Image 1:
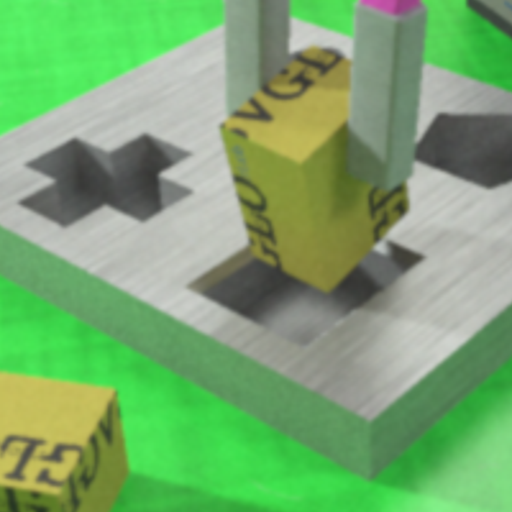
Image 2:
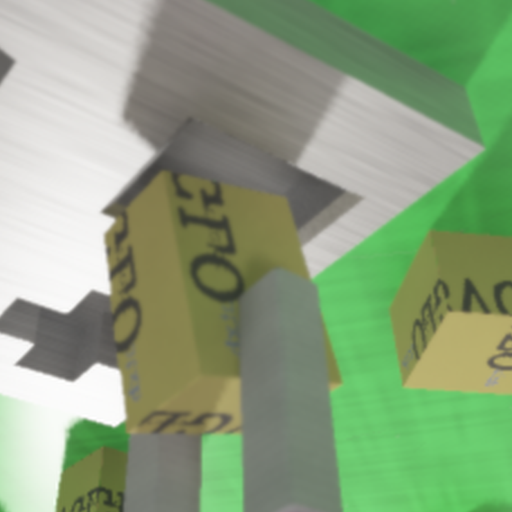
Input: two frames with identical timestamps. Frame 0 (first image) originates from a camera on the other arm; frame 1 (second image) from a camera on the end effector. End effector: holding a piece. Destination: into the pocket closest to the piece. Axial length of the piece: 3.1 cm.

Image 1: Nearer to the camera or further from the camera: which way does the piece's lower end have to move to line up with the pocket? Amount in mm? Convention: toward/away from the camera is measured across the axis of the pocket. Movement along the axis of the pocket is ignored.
5.4 mm nearer
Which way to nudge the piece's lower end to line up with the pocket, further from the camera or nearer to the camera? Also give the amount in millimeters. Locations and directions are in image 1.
5.4 mm nearer
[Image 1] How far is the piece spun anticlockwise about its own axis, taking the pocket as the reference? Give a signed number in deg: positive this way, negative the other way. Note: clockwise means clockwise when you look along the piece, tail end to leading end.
-1
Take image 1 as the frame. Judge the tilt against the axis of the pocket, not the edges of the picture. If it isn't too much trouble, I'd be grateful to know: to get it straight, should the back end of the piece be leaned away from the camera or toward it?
Away
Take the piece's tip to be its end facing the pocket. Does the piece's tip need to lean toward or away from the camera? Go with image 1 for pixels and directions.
It needs to lean toward the camera.
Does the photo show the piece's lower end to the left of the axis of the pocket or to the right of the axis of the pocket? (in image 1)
Right
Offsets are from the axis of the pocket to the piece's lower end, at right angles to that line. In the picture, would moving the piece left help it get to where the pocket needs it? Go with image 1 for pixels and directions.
Yes
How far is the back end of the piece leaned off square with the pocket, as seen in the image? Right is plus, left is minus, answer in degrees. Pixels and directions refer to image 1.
-7°
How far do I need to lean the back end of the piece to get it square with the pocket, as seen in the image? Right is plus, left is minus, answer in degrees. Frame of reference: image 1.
7°
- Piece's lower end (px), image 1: (331, 233)
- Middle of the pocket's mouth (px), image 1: (307, 271)
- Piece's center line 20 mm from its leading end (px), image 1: (316, 152)
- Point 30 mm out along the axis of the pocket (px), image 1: (303, 128)
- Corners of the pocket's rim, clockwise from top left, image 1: (198, 285), (309, 212), (413, 257), (303, 339)
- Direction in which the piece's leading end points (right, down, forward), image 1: [0.15, 0.59, 0.80]
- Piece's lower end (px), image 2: (195, 214)
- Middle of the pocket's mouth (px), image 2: (230, 205)
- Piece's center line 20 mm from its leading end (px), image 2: (220, 329)
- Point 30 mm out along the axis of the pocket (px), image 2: (232, 372)
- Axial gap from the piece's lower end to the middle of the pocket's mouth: 5.0 mm
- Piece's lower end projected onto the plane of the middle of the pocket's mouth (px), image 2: (196, 190)
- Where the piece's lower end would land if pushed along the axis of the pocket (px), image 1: (331, 255)
